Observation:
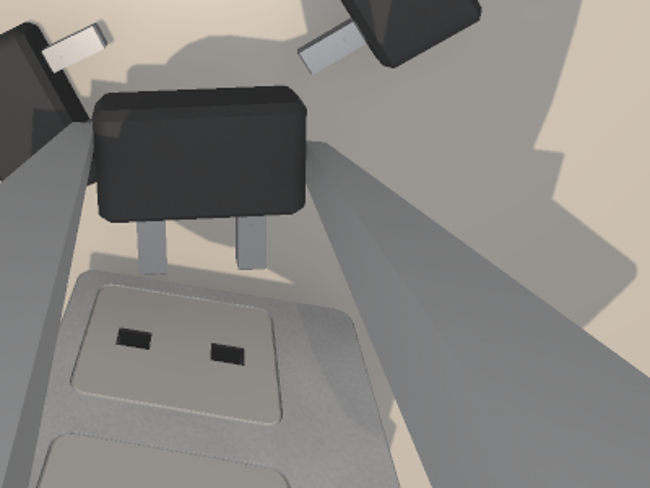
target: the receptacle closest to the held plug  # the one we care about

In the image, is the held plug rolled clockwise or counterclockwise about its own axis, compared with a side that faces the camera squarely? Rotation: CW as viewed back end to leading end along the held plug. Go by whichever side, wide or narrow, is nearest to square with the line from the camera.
counterclockwise
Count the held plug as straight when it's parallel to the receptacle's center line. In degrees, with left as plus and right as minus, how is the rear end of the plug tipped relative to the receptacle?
+9.2°
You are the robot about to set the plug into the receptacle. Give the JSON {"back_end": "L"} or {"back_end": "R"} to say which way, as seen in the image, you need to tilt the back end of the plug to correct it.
{"back_end": "R"}
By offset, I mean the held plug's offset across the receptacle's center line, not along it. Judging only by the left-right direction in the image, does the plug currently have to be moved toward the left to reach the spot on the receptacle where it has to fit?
Yes
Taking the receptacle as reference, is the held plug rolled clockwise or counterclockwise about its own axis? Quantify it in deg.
counterclockwise, 6.6 deg
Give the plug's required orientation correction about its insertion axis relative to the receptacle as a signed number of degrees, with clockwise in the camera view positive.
6.6°
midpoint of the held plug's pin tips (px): (202, 268)
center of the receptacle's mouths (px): (180, 346)
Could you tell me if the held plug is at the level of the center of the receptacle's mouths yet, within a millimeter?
no
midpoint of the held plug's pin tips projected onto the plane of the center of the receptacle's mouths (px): (189, 347)
